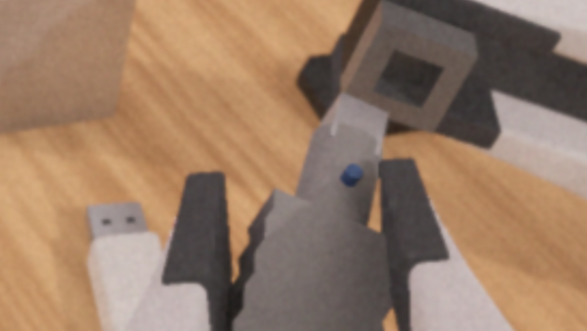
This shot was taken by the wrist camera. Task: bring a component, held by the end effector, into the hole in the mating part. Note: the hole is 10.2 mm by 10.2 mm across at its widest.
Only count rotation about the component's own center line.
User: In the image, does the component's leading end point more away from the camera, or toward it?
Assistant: Away

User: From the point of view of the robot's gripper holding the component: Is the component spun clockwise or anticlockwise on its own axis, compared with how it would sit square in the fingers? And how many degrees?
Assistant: Clockwise, 25 degrees

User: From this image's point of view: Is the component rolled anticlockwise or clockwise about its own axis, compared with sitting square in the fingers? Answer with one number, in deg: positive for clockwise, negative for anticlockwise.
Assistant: +25
